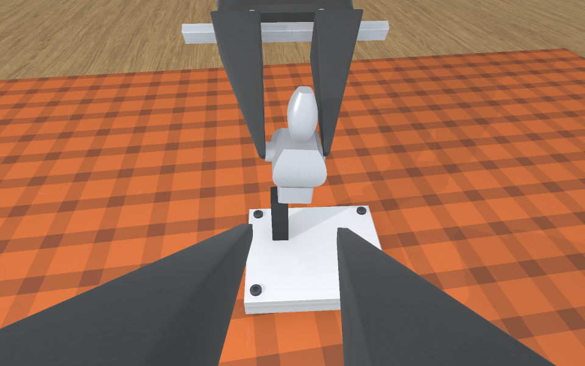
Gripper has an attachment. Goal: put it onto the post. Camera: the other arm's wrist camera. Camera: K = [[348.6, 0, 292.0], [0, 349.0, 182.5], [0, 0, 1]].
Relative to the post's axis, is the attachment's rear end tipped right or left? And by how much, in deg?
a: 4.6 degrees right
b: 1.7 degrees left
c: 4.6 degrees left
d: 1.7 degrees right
a
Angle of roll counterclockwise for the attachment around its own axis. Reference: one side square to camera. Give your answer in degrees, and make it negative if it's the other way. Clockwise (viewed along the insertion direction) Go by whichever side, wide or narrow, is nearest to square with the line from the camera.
8.3
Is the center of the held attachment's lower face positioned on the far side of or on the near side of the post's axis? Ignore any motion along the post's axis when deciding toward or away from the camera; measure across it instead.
Far side
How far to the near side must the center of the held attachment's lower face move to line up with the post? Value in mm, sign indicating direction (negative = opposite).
1.1
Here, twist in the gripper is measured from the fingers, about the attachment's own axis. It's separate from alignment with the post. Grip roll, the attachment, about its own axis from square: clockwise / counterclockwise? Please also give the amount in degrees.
0.0 degrees
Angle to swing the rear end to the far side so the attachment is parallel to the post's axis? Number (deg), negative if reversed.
-0.6
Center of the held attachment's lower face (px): [293, 190]
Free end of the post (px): [279, 194]
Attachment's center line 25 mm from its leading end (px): [298, 149]
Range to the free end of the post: 17.5 cm
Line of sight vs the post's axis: 47.4 degrees
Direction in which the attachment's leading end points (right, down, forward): [-0.08, 0.76, 0.64]
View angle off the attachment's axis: 48.9 degrees
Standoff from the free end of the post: 1.4 mm
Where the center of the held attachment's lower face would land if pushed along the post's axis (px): [293, 192]
